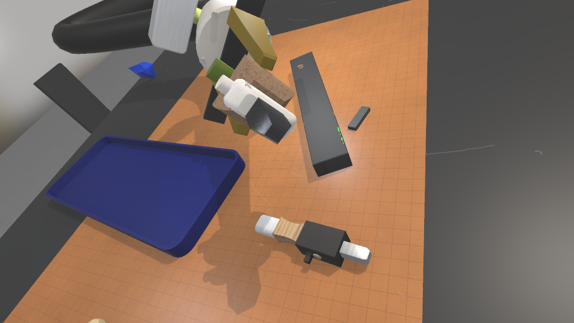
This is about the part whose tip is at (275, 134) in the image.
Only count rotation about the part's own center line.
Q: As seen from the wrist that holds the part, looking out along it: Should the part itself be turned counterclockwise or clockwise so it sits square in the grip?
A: clockwise
